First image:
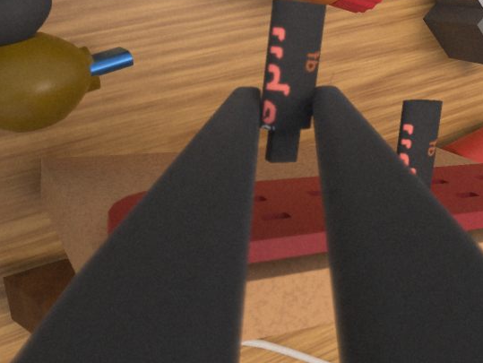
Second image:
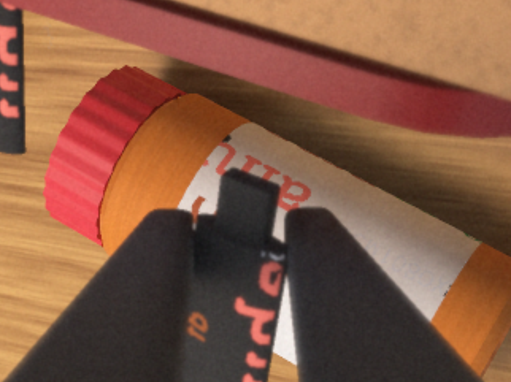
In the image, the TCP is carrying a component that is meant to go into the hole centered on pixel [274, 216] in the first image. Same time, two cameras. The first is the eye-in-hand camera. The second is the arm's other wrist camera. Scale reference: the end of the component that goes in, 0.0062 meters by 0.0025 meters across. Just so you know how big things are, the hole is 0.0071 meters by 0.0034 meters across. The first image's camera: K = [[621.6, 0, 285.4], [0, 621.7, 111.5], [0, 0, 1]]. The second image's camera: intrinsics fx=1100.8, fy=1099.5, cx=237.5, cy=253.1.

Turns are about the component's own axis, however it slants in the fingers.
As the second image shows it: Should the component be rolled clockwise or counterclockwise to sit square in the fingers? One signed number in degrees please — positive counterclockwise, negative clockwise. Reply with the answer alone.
29.8
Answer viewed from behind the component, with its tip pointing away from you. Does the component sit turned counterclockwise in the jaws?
Yes
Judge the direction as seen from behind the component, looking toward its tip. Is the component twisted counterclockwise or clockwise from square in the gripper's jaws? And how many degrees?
29.8 degrees counterclockwise
